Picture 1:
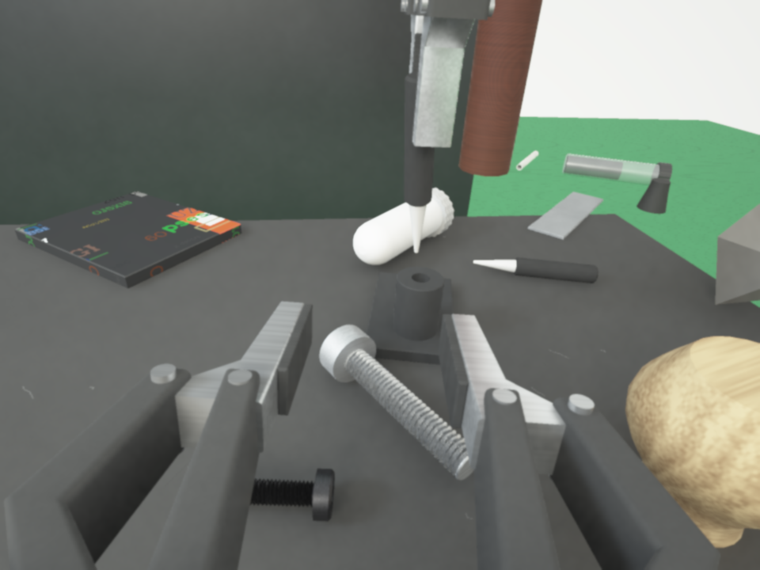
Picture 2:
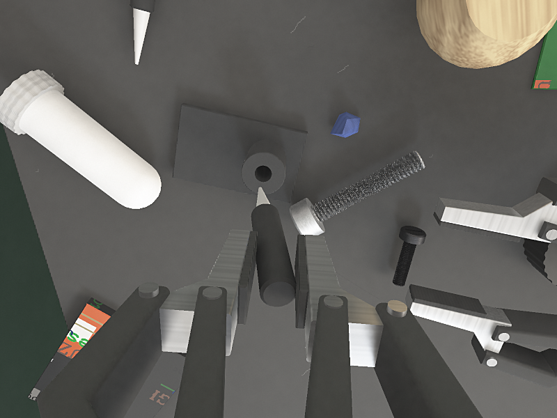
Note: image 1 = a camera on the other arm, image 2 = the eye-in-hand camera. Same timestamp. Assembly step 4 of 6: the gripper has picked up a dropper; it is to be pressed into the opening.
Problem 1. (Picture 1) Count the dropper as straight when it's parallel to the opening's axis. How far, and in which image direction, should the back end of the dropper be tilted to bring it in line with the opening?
3° to the right

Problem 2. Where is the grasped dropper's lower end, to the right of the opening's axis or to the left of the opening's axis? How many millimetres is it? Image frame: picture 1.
left, 3.2 mm

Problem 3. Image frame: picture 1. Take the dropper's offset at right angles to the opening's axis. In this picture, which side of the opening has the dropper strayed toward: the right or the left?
It has strayed toward the left.

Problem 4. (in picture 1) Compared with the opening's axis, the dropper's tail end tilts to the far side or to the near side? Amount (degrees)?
near side, 10 degrees

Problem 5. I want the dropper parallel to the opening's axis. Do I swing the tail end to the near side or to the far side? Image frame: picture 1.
far side

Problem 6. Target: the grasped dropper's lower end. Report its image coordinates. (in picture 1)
x=416, y=251

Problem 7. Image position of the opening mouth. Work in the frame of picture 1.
x=420, y=277

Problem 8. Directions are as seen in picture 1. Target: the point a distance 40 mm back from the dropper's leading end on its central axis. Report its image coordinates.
x=418, y=169

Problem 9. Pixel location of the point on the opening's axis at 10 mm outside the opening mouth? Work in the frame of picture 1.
x=422, y=258

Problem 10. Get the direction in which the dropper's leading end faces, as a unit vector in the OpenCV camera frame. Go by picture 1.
[0.03, 0.77, 0.64]

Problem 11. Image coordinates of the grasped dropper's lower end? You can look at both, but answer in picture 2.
x=260, y=188

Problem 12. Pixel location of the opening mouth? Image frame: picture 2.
x=263, y=173

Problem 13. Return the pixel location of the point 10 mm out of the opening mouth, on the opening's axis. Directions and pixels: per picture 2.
x=261, y=180

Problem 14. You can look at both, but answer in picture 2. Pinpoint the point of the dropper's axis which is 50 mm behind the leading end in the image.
x=270, y=247

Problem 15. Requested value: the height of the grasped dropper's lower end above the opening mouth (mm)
13.4 mm

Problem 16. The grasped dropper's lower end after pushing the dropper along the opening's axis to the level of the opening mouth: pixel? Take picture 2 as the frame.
x=262, y=179

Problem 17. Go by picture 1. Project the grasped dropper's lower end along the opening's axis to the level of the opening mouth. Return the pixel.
x=413, y=277
